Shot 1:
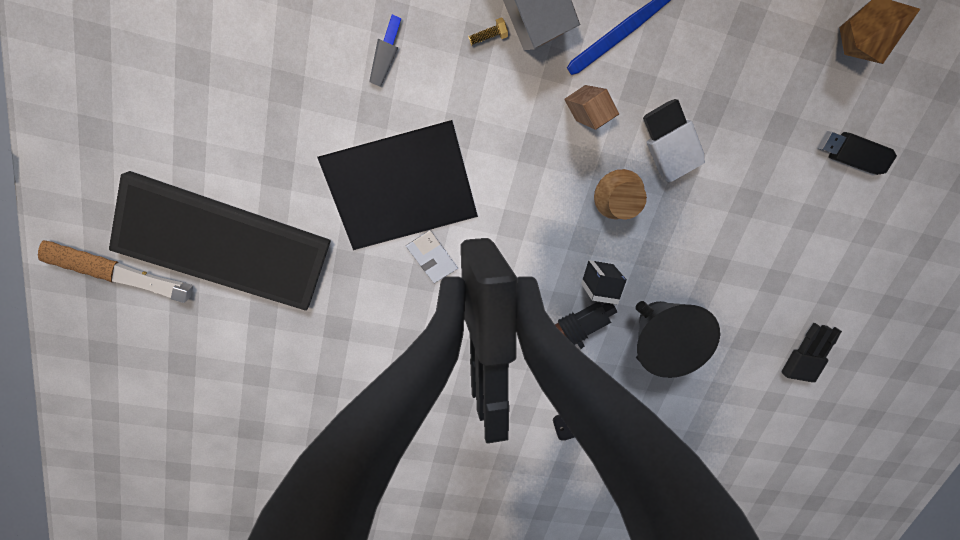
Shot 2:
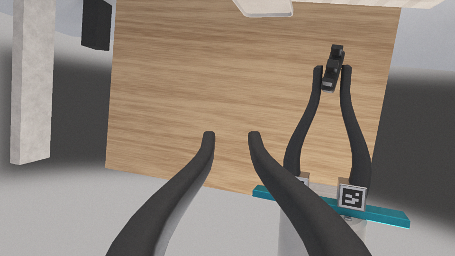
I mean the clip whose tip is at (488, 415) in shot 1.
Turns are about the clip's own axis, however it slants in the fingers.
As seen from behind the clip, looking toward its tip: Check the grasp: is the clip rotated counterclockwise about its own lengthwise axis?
Yes
